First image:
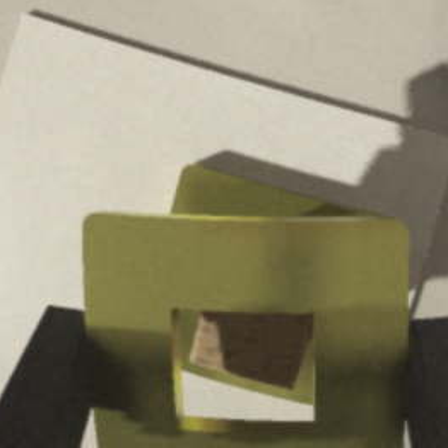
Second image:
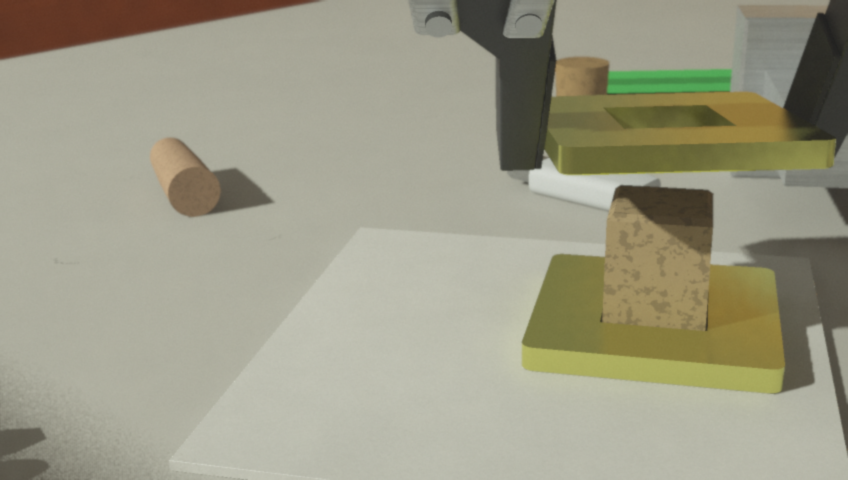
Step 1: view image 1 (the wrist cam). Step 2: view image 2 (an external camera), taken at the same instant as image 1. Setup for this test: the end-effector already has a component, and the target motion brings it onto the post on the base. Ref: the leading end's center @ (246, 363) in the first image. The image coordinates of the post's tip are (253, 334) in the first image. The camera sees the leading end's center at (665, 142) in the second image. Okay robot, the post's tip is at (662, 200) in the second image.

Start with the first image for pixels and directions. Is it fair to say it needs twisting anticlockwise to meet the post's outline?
No

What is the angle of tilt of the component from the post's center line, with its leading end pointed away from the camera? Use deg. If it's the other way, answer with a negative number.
+4
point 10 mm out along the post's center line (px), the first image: (247, 356)
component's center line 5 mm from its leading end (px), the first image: (242, 375)
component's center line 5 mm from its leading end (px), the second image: (666, 117)
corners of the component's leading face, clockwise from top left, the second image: (525, 120), (751, 115), (837, 168), (559, 176)
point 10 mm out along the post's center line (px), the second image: (664, 153)
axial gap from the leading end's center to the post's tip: 12.3 mm
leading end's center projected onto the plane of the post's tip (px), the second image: (662, 201)
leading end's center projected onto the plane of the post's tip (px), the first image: (252, 335)
